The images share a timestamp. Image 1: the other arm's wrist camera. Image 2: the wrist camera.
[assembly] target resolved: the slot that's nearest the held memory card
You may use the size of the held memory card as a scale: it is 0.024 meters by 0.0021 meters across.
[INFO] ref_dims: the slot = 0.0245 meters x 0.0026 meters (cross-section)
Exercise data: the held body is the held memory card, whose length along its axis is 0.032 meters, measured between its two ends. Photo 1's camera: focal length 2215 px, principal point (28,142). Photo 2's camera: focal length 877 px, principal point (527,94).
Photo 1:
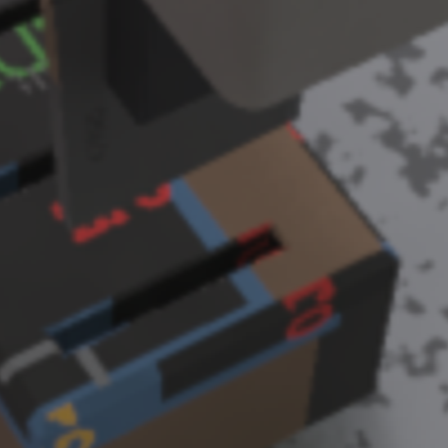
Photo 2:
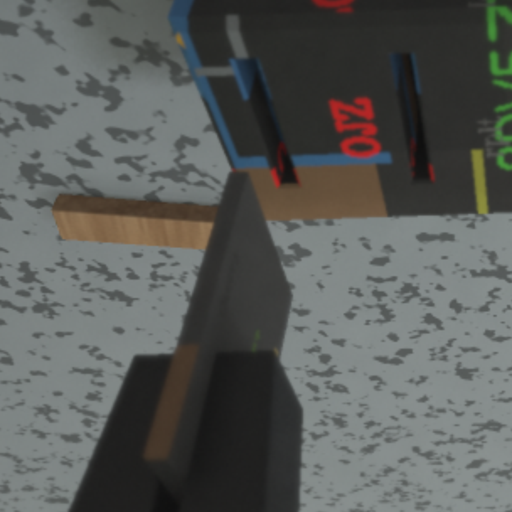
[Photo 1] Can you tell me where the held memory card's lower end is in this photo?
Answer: (181,167)
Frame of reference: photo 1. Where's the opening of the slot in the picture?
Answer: (168,287)
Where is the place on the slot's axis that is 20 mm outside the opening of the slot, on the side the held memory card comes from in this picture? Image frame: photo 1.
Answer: (175,161)
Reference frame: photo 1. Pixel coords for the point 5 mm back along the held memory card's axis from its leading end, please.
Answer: (181,134)
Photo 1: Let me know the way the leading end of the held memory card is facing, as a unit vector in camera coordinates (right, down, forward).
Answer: [0.06, 0.58, 0.81]
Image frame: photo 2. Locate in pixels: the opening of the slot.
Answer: (268,128)
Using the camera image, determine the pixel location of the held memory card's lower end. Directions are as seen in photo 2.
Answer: (263,237)
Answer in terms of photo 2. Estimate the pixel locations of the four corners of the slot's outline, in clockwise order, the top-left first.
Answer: (233,61), (255,60), (298,185), (279,186)
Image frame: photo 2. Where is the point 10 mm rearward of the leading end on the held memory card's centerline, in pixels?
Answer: (246,310)
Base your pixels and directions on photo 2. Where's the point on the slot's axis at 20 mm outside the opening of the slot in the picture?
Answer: (237,259)
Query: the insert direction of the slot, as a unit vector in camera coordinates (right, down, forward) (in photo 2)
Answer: [-0.03, -0.72, 0.69]
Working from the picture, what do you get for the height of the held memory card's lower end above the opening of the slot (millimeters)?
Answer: 16 mm
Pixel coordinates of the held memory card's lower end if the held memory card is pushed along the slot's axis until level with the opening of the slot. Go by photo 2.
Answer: (285,137)
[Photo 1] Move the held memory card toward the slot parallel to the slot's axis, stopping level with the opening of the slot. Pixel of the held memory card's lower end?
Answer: (175,265)
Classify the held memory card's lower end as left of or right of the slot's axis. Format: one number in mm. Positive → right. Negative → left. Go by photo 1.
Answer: 1
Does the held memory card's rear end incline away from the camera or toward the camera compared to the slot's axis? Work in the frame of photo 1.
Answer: toward
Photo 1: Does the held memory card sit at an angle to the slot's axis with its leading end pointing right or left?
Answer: right
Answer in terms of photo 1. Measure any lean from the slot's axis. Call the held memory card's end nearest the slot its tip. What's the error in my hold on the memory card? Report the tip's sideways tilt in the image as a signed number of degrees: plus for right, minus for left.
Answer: 2°
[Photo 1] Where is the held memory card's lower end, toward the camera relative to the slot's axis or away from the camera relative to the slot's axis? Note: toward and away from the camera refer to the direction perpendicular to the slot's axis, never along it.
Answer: away
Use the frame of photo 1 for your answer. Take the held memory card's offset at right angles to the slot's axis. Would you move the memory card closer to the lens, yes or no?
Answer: Yes
